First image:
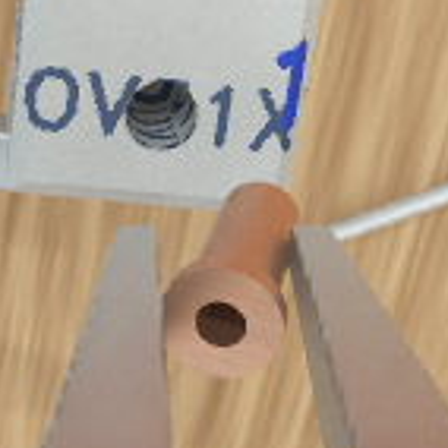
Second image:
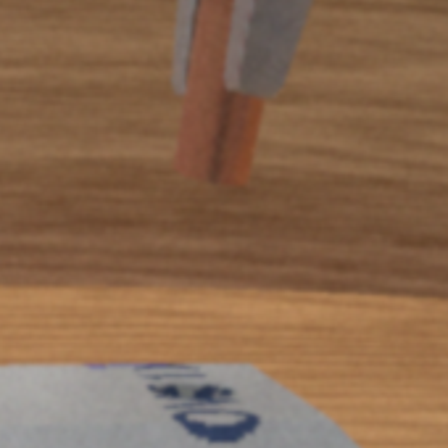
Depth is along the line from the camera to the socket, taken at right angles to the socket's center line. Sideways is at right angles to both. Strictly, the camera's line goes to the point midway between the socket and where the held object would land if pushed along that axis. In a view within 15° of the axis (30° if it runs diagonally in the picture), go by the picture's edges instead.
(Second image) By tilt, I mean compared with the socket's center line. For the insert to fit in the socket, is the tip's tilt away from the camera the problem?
Yes
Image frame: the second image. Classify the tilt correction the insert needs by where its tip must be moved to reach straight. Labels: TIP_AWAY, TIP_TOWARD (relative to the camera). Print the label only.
TIP_TOWARD
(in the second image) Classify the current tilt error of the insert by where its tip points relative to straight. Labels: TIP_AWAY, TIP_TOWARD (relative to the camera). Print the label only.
TIP_AWAY
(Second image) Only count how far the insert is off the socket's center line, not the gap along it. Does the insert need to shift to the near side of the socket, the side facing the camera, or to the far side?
near
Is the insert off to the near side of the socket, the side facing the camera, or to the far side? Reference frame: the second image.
far
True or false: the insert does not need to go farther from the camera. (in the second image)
True
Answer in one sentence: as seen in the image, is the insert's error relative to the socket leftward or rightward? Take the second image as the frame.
Its error is rightward.
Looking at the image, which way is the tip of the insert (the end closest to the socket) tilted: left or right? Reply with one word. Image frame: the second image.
left
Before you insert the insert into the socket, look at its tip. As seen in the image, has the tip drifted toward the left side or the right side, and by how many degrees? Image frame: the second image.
The left side, 10.0 degrees
